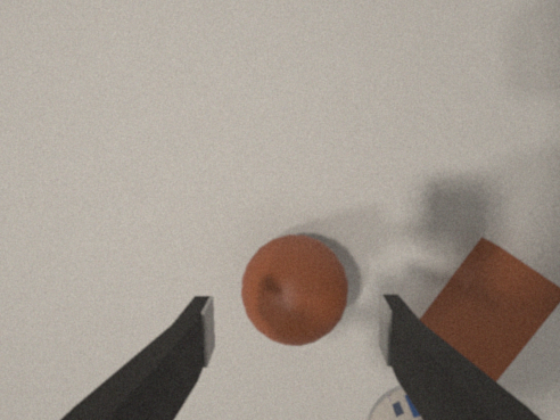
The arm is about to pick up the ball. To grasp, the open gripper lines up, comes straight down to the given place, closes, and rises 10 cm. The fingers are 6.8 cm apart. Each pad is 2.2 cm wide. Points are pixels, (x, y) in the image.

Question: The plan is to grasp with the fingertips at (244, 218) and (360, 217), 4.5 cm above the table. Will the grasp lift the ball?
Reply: No.
